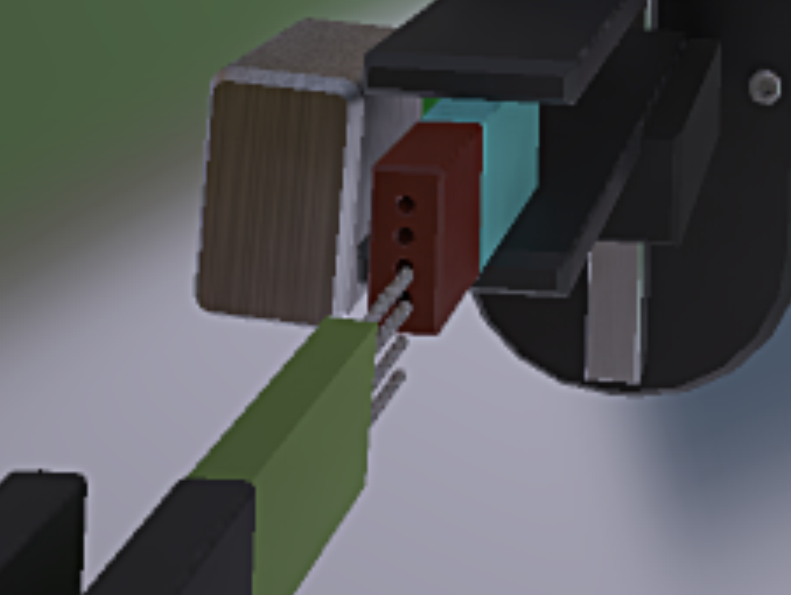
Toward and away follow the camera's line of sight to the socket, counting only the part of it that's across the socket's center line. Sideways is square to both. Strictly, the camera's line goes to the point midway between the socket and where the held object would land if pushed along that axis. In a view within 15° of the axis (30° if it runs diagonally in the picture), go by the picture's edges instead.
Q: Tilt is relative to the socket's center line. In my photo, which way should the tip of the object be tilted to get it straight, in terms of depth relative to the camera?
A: Away from the camera

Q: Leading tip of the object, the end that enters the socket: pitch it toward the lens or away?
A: Away

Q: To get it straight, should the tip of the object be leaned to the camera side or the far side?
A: Lean it 2° to the far side.

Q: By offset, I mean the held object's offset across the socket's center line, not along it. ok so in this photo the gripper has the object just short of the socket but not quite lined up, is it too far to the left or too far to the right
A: too far to the right

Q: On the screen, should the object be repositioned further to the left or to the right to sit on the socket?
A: It should be repositioned further to the left.

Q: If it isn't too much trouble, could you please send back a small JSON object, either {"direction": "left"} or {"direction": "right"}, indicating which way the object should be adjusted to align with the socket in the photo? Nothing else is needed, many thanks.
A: {"direction": "left"}

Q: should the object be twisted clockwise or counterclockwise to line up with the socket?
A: counterclockwise
